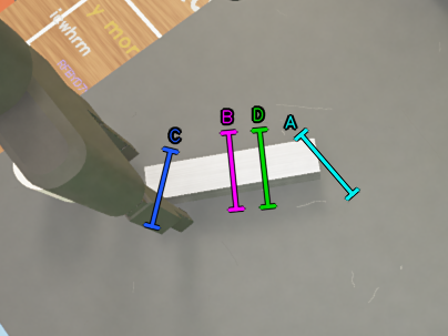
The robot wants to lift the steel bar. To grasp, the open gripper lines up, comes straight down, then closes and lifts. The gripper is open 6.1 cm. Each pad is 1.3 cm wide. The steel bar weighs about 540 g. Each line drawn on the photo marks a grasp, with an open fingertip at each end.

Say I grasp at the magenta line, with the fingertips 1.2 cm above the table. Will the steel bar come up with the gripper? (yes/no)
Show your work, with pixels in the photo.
Open fingertips: (228, 132) and (236, 209)
Way in: clear.
The fingers overlap it by 0.9 cm from their tips.
Width at the pads: 2.5 cm
Once gripped, the pads press on it head-on.
Weight: about 540 g
Center of mass: (235, 173), 0.2 cm horizontally from the middle of where it's gripped
The pads can hold that.
Answer: yes
